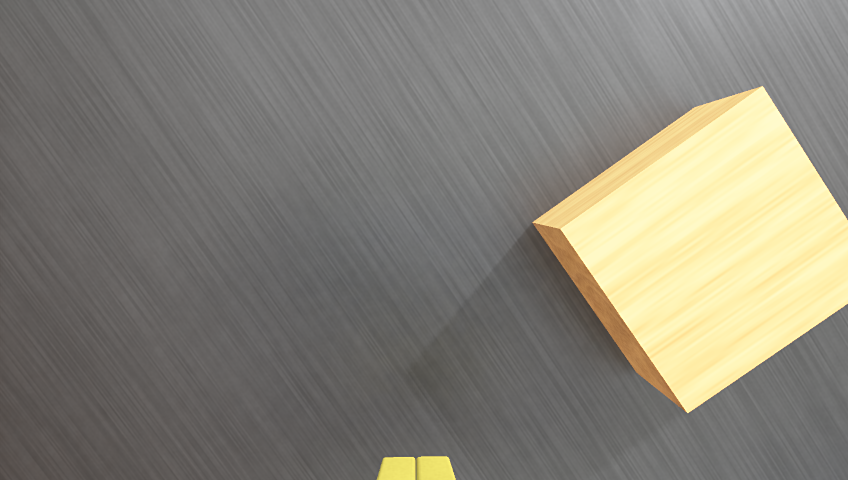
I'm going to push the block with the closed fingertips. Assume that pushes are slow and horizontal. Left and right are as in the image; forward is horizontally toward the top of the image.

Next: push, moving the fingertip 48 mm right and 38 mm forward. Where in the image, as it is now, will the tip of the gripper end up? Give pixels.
(645, 292)

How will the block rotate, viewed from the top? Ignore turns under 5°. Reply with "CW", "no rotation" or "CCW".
no rotation
